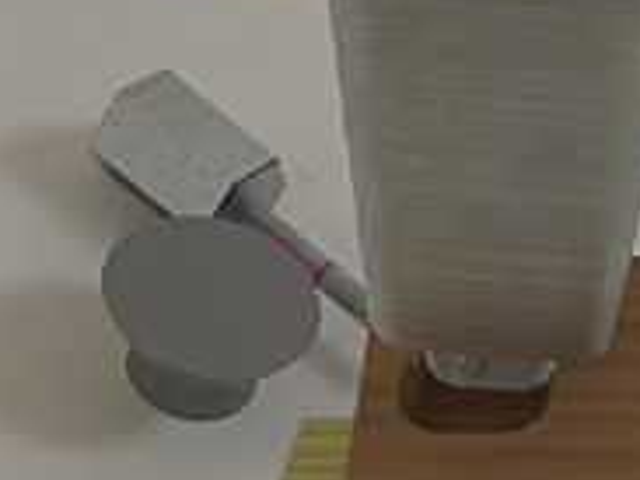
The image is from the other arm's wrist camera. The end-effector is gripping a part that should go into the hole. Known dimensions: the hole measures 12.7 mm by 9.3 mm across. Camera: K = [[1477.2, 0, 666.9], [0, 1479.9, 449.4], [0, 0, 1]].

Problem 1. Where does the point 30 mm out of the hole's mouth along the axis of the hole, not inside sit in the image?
x=432, y=123

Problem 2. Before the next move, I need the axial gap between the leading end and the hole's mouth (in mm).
2 mm

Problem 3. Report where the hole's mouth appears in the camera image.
x=475, y=387

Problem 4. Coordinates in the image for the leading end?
x=490, y=356

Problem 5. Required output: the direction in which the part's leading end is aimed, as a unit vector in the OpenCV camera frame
[-0.13, 0.61, 0.78]

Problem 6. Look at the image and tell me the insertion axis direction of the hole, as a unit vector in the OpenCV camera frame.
[0.00, 0.61, 0.80]

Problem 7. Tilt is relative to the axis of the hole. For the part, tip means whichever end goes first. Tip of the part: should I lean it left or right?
Right.

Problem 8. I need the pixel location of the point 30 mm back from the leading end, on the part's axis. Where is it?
x=506, y=81

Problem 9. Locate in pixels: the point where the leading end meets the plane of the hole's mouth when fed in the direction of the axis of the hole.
x=493, y=374

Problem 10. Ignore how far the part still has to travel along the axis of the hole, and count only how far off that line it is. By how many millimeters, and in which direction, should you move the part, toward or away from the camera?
1 mm toward the camera
